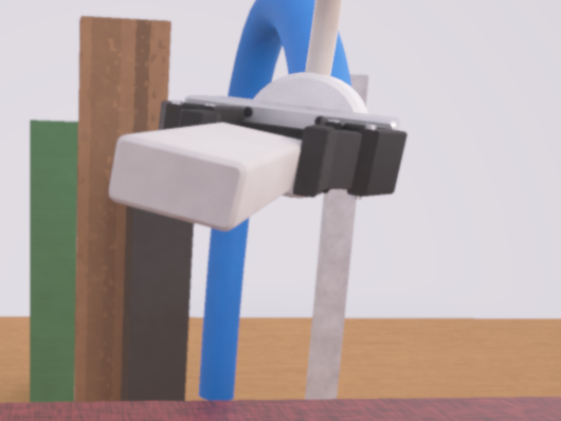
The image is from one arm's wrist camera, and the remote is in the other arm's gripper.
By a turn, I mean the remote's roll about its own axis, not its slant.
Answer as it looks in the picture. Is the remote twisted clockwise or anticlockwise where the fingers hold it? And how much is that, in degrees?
5 degrees clockwise

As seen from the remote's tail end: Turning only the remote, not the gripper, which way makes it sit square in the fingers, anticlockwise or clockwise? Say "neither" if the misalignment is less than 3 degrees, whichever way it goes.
clockwise

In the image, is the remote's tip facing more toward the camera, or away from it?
toward
